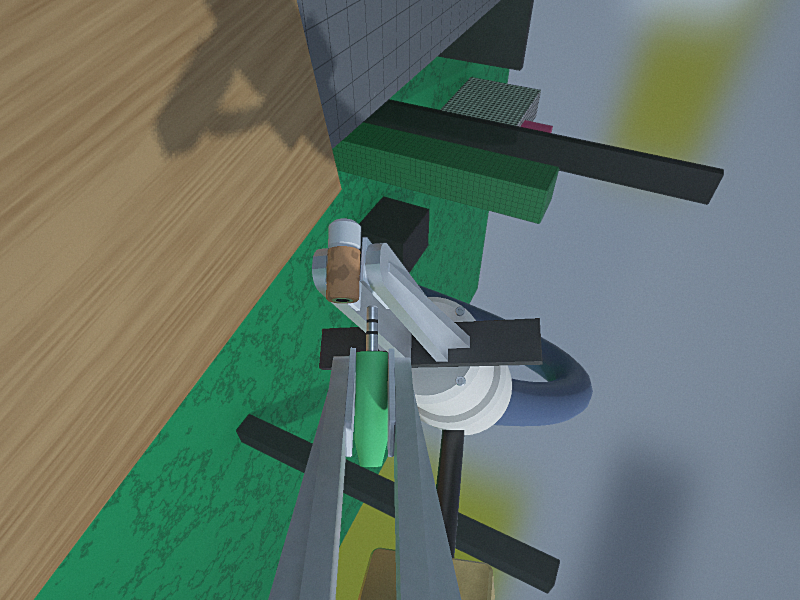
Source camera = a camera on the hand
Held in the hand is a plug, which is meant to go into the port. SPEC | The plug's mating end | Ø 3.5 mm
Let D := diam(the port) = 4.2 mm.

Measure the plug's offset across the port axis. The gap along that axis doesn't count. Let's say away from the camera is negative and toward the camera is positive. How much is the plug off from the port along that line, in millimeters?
-4.2 mm

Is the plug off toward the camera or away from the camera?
away from the camera

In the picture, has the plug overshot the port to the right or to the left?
It has overshot to the right.

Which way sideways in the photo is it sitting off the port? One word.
right
